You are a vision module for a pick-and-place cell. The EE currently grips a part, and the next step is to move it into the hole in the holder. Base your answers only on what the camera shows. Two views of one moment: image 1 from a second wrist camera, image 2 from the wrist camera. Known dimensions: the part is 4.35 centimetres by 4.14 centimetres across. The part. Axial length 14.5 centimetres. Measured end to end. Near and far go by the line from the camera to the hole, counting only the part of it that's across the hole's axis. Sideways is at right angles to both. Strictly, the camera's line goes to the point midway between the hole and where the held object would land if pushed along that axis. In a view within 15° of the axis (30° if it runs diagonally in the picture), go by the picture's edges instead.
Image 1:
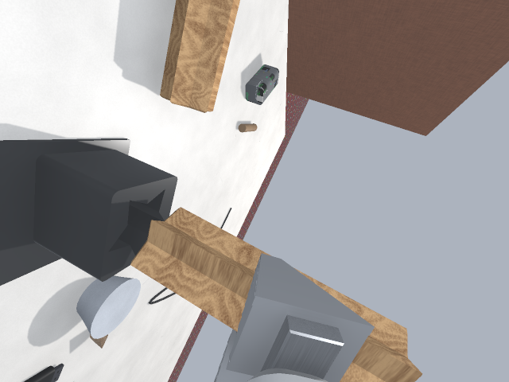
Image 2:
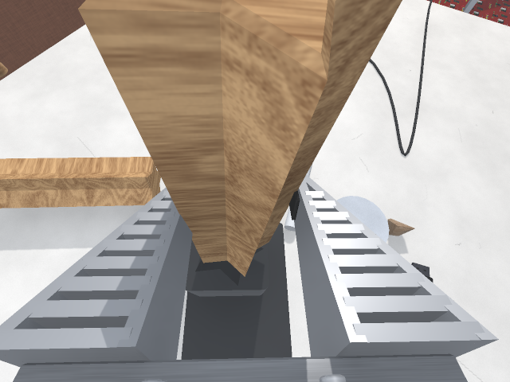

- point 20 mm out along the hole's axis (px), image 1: (170, 238)
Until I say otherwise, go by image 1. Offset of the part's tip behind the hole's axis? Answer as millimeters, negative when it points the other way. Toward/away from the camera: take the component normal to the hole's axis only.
4.4
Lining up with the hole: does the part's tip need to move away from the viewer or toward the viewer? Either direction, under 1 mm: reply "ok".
toward
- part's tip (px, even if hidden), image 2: (233, 242)
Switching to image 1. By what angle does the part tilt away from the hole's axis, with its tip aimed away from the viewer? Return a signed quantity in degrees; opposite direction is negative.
-1.7
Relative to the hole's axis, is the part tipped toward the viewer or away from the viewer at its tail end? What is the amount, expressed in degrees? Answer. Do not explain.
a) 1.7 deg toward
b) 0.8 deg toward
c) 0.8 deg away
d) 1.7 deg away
d
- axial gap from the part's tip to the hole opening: 11.0 mm
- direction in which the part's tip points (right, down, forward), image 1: [-0.88, -0.43, 0.20]
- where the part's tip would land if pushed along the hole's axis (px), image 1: (143, 230)
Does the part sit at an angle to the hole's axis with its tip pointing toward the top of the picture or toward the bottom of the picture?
up
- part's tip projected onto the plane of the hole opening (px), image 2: (234, 246)
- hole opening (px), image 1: (143, 224)
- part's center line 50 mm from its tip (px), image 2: (235, 214)
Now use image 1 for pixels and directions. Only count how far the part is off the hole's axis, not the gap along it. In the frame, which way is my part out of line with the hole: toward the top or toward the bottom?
bottom
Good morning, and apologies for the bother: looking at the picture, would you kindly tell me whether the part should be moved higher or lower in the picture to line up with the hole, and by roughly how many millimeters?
Higher, by 3.1 mm
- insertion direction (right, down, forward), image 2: [-0.03, 0.44, 0.90]
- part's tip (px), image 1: (158, 237)
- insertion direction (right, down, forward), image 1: [-0.90, -0.38, 0.21]
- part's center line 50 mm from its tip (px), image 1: (228, 278)
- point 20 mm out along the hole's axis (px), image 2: (224, 241)
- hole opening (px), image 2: (226, 248)
